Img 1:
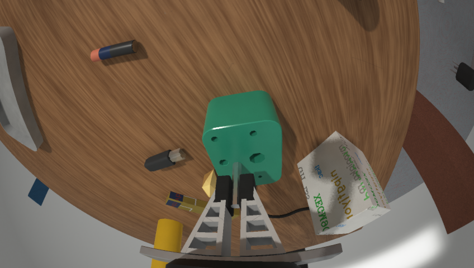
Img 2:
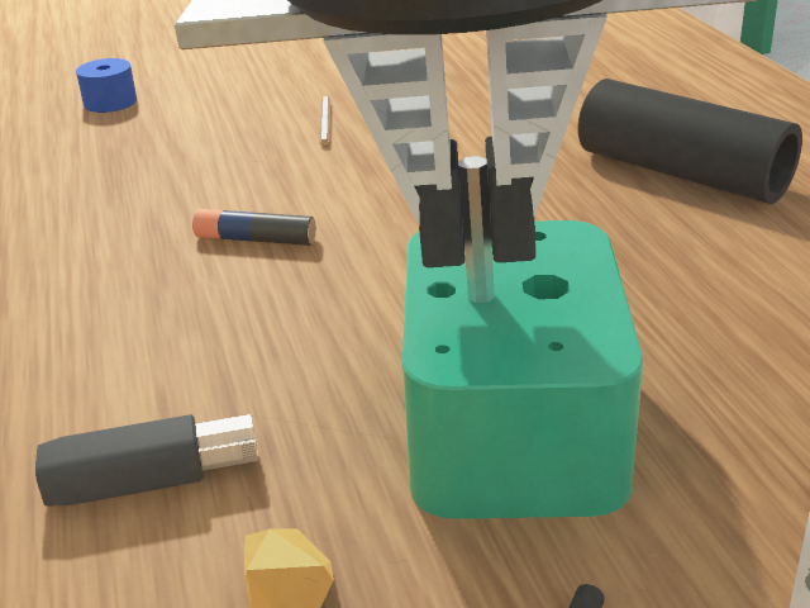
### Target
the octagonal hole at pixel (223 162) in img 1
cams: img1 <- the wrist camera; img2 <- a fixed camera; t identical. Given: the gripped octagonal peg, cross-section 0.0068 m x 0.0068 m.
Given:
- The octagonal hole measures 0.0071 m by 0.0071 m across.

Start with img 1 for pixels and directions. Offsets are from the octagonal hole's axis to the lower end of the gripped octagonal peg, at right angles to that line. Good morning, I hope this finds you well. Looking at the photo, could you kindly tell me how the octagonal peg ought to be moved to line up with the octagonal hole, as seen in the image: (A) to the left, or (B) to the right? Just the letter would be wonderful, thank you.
A
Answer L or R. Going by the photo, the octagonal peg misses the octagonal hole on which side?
R
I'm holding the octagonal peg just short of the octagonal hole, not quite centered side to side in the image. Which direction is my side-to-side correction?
Leftward.
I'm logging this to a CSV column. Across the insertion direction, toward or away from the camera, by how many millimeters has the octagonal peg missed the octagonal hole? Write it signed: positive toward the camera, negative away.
-2
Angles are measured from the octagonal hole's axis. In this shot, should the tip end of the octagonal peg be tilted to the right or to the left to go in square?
It should be tilted to the left.
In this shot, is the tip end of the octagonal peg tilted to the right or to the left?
It's tilted to the right.
